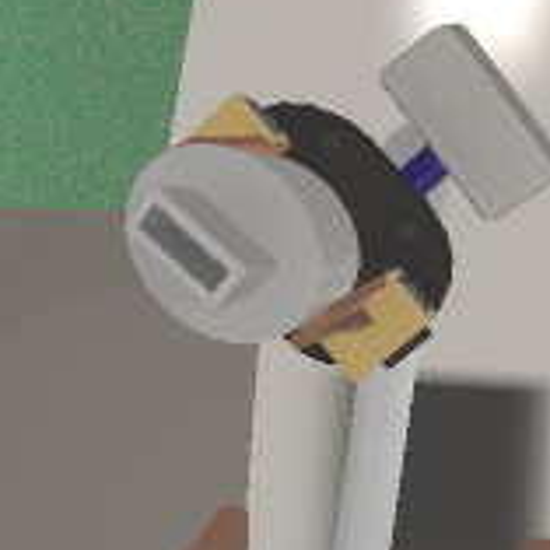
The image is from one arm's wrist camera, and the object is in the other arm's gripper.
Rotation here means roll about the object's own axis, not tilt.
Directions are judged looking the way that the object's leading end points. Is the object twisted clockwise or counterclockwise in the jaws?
Clockwise
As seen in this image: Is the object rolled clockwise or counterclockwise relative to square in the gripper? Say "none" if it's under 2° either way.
Counterclockwise
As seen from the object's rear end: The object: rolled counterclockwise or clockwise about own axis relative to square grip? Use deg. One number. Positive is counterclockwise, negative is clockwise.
-8
